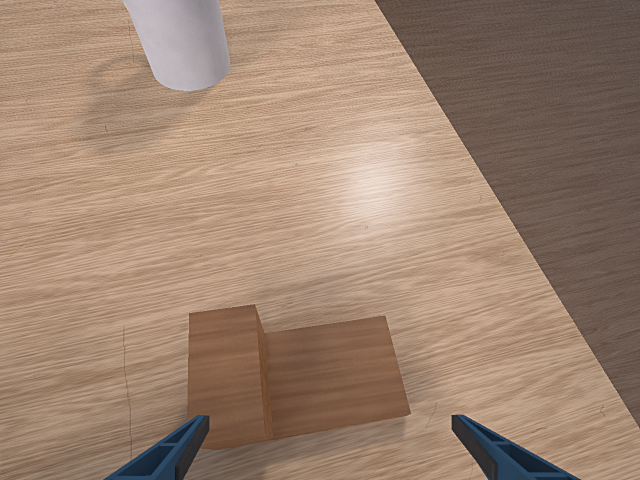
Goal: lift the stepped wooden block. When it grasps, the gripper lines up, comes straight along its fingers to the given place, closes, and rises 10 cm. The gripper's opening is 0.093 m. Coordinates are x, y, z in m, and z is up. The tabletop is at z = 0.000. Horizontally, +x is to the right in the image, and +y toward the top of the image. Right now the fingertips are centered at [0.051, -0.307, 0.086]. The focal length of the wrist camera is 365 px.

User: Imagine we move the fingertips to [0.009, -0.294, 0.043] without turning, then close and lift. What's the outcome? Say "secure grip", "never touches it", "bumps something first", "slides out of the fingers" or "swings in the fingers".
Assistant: secure grip

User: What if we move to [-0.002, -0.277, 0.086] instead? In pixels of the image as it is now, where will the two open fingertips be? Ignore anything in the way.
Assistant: [93, 340] and [315, 341]

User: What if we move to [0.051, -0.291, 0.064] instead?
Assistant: [227, 387] and [429, 387]

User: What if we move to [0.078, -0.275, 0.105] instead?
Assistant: [282, 325] and [519, 327]
